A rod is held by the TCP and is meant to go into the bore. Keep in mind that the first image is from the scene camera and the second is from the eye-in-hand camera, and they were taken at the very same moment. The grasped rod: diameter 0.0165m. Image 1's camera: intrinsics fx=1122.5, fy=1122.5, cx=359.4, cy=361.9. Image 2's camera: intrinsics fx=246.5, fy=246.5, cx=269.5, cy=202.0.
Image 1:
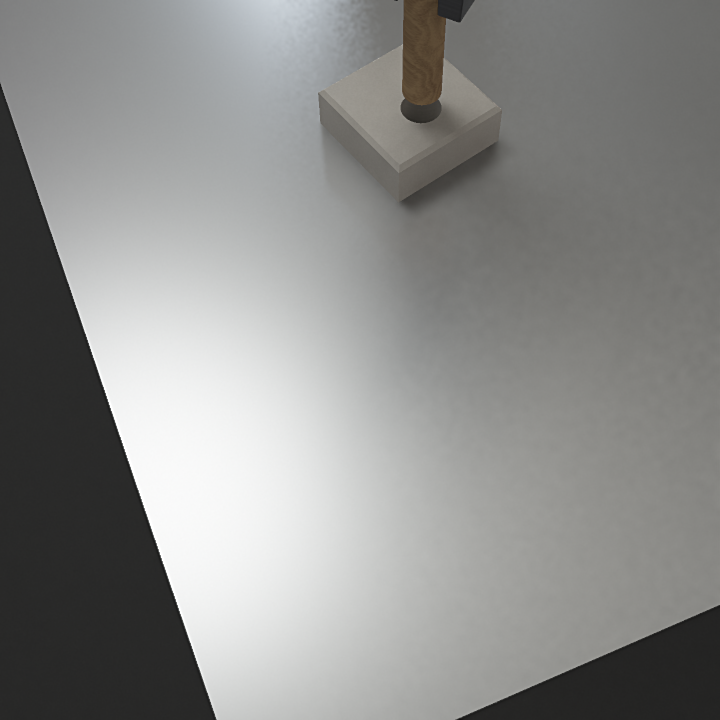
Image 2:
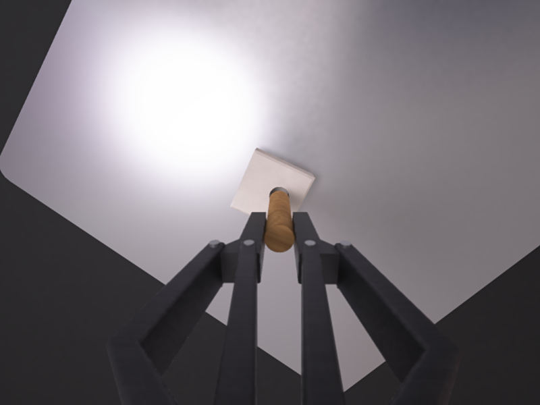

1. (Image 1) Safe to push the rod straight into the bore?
Yes. It's lined up and straight, so slide it straight in.
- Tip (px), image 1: (421, 90)
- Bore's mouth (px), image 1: (421, 107)
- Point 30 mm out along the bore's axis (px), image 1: (422, 55)
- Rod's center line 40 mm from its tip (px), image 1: (424, 16)
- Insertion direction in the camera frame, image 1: [0.02, 0.50, 0.87]
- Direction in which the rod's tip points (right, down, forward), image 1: [0.02, 0.50, 0.87]
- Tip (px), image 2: (279, 200)
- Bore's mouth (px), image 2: (279, 196)
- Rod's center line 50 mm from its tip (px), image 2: (279, 223)
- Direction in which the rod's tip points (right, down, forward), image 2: [0.04, -0.30, 0.95]
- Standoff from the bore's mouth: 11 mm
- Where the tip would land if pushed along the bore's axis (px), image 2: (279, 196)
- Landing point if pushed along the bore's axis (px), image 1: (421, 108)
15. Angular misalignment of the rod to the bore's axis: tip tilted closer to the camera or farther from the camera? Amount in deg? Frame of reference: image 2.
Farther, 0.1°
